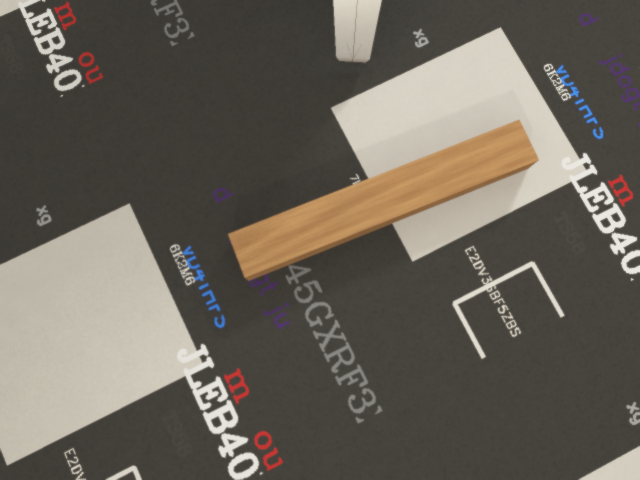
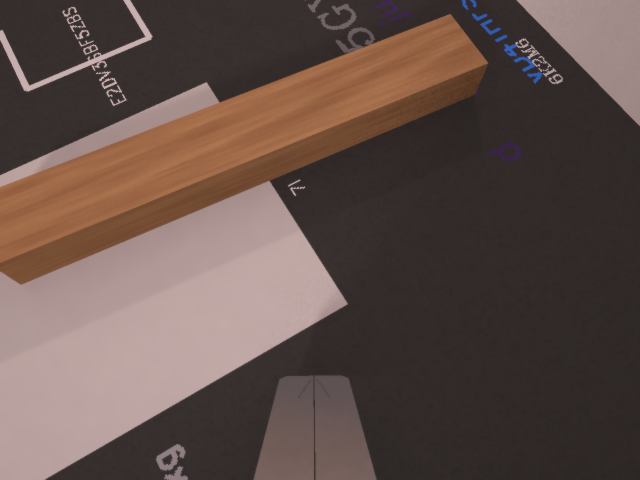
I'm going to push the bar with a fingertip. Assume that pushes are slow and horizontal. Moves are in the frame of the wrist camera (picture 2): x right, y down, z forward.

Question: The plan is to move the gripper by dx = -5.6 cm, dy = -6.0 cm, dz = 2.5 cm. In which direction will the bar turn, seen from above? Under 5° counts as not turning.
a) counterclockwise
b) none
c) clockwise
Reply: c
